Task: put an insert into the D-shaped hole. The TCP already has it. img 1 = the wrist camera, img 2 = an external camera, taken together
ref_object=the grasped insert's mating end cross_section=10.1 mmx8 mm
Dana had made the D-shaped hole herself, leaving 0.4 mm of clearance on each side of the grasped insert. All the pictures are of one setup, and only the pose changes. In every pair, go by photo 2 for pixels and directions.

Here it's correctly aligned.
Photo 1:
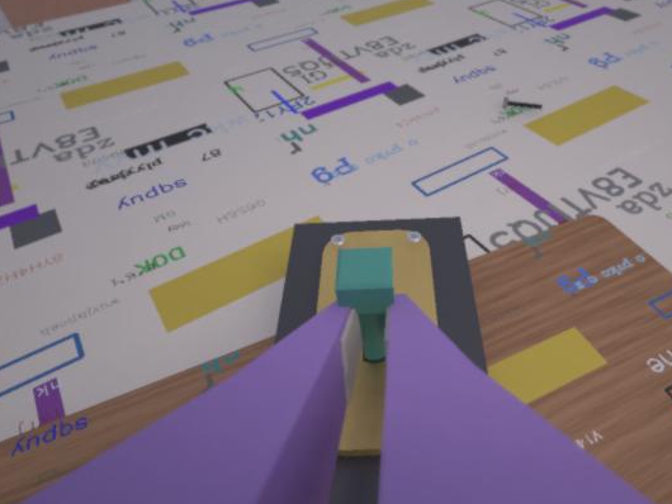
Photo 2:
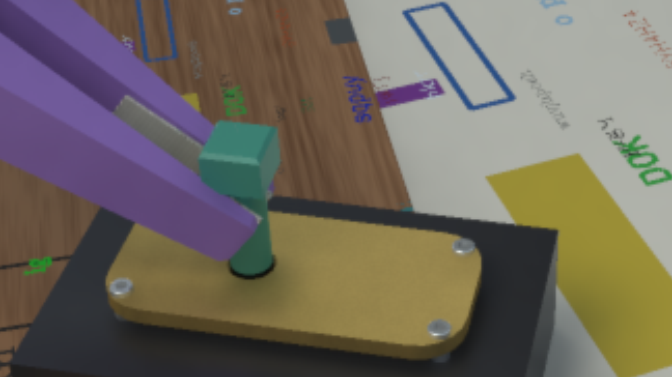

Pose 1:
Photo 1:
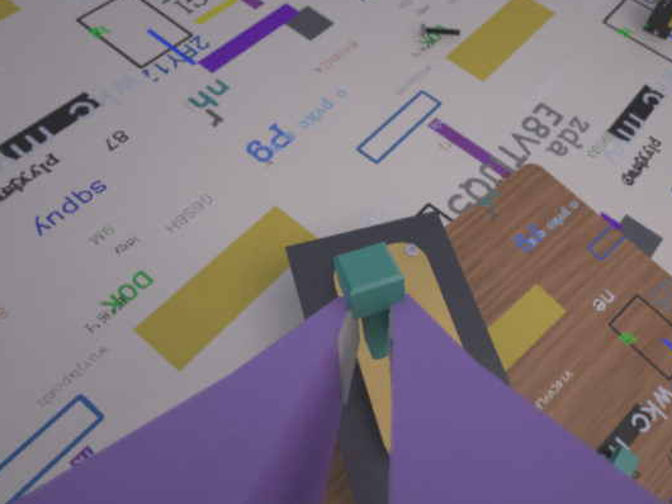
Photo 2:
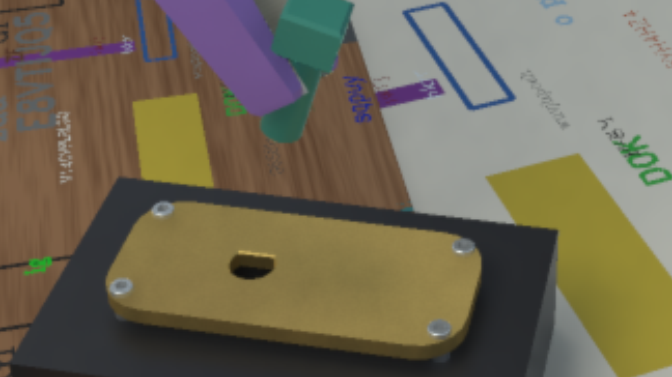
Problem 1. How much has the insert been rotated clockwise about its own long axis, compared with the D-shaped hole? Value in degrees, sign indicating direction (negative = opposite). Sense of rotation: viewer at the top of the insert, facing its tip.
-3
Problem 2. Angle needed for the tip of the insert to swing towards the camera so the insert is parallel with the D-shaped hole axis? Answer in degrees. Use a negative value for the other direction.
+6
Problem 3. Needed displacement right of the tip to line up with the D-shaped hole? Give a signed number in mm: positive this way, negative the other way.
-9.9

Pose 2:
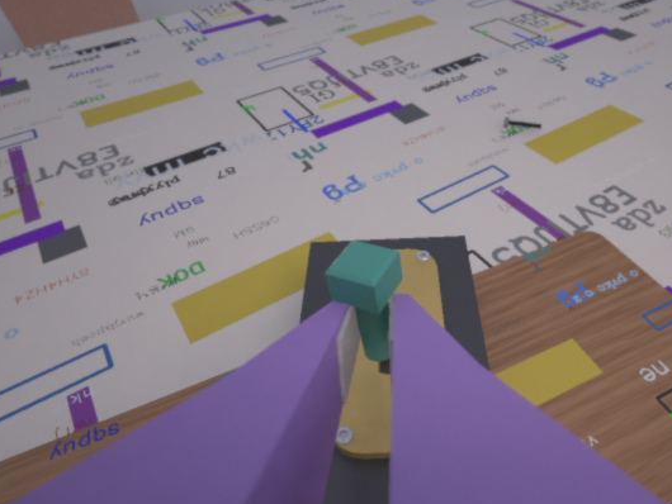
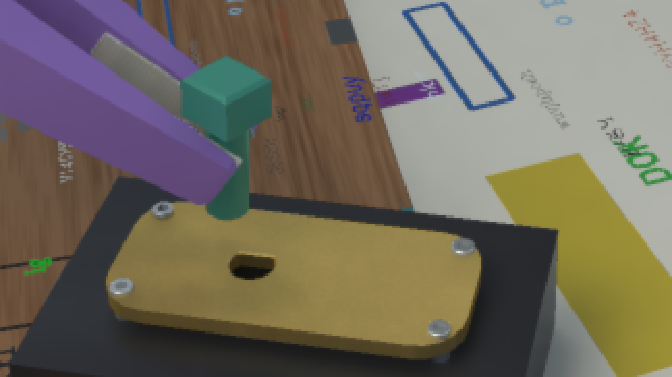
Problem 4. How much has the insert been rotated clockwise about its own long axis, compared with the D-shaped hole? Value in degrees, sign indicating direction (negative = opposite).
+27
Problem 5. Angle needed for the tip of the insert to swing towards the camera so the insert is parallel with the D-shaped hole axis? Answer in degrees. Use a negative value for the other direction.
-2
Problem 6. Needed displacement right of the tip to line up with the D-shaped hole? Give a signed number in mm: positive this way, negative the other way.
+4.2
